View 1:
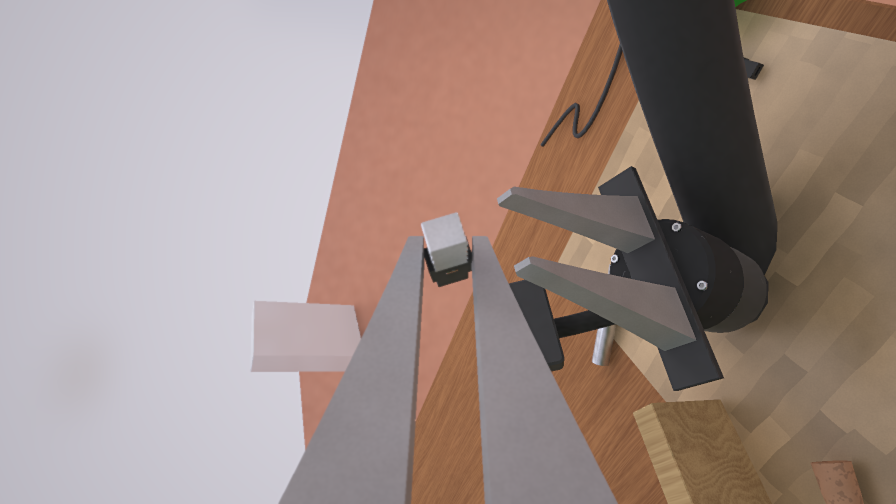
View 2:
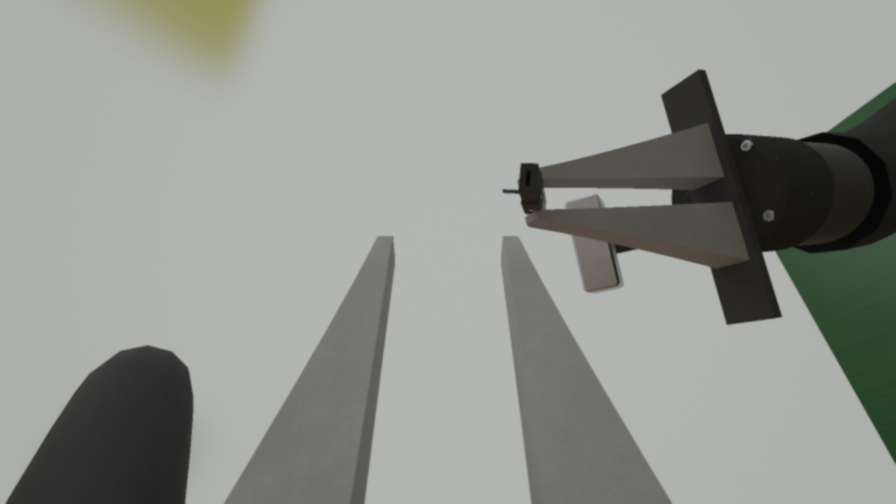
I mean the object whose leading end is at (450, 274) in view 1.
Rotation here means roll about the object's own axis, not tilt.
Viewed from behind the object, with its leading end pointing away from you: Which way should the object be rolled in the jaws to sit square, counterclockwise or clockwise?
Clockwise
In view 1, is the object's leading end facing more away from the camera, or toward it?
Away
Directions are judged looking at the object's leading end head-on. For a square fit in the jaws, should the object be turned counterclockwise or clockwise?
Counterclockwise
